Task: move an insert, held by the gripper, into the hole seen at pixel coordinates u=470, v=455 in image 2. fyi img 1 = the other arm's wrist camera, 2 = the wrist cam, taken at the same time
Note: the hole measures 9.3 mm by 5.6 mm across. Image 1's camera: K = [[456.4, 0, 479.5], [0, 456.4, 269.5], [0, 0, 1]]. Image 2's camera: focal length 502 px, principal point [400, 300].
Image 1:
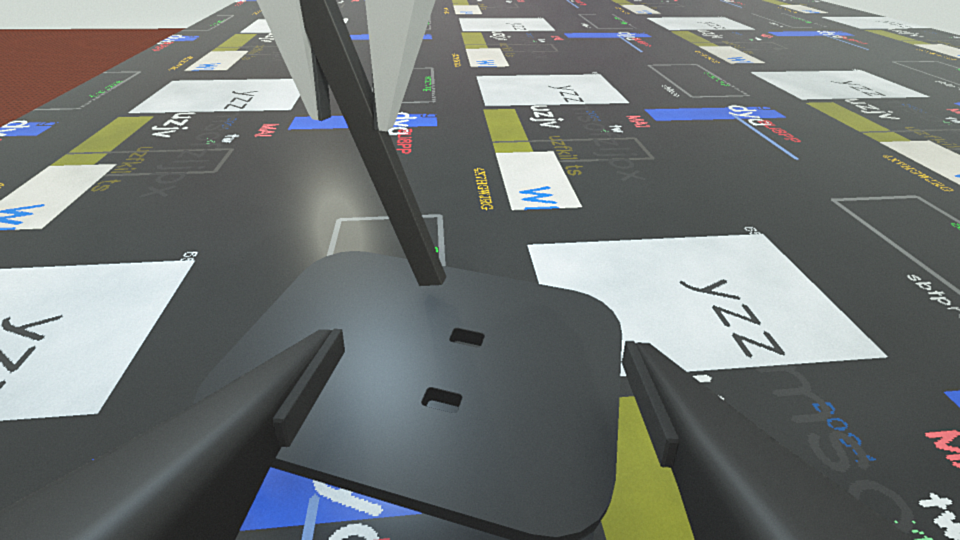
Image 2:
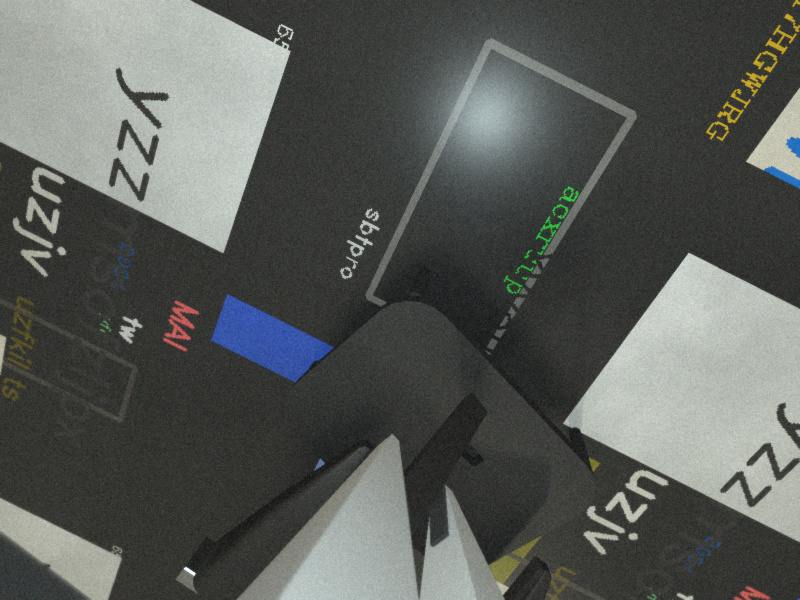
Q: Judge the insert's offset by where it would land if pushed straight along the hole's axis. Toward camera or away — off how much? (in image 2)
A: 22.8 mm toward the camera.
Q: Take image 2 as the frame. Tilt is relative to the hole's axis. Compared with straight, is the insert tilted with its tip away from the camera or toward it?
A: It's tilted with its tip away from the camera.
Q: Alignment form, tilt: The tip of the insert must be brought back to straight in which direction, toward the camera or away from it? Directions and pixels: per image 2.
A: The tip must be brought back 13° toward the camera.
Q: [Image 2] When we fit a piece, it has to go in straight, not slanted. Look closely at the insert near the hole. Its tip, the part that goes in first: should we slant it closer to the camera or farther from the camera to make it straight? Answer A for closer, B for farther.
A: A
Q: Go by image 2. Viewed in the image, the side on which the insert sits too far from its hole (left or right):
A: Right
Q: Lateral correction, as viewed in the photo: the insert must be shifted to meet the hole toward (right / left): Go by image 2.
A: Left
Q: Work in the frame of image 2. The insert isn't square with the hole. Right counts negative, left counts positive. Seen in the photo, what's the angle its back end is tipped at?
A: 12°
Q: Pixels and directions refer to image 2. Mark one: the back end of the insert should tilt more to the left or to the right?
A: right
